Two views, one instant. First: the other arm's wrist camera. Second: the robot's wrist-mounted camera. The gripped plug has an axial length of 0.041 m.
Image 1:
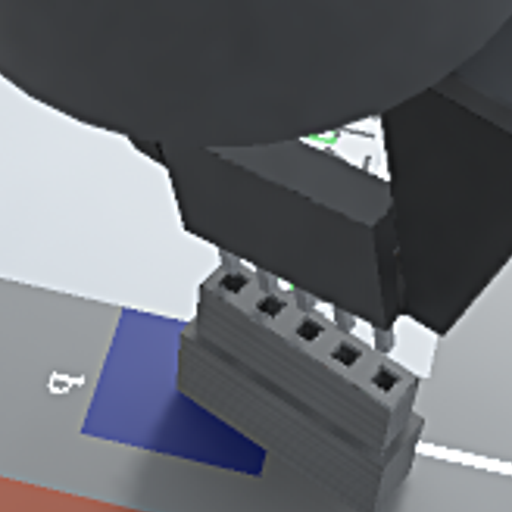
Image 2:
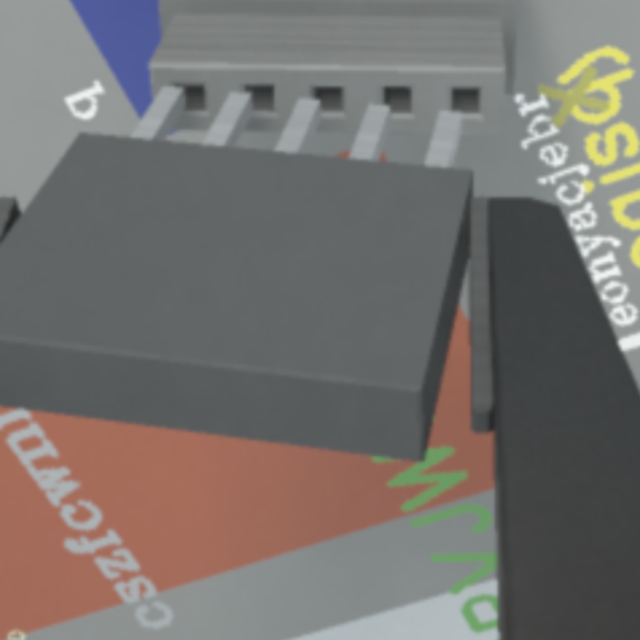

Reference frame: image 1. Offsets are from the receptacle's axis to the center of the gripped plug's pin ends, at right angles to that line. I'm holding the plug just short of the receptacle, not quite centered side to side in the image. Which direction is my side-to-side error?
Leftward.

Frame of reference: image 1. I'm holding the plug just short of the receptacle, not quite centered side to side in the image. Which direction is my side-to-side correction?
Rightward.

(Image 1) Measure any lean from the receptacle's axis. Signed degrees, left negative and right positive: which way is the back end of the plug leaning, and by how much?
-12°

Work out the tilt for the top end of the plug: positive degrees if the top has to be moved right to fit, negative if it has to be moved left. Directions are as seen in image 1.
+12°

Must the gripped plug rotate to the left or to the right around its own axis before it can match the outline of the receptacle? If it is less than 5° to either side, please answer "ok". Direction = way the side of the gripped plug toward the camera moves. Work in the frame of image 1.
ok

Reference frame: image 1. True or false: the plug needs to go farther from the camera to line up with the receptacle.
False

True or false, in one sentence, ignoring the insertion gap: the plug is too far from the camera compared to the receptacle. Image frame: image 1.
True, it is too far from the camera.

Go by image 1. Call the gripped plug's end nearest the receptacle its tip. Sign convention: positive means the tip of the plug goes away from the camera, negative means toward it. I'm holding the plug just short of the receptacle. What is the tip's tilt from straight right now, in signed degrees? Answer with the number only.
2

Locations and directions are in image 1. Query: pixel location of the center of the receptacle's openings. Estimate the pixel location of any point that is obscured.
(308, 329)

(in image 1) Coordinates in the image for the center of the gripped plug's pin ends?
(307, 307)

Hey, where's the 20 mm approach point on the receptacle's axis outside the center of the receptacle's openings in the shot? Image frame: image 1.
(319, 260)

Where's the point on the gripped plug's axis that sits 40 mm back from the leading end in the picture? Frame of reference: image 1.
(277, 160)

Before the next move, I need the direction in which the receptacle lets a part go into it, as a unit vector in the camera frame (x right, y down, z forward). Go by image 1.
[-0.05, 0.59, 0.81]

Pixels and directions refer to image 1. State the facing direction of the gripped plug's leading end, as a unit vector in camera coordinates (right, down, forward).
[0.15, 0.58, 0.80]

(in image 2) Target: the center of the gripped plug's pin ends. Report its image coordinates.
(310, 107)

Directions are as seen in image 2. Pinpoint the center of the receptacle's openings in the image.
(328, 101)

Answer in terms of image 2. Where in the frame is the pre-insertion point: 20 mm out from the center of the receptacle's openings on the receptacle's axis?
(309, 196)

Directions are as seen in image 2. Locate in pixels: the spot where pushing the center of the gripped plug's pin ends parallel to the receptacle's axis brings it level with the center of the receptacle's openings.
(314, 91)

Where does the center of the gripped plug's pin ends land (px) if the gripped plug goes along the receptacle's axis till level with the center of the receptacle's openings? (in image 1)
(305, 320)

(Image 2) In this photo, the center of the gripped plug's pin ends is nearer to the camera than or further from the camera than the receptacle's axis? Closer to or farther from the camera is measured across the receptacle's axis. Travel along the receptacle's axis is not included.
nearer

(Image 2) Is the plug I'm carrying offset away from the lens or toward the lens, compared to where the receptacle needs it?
It's offset toward the lens.
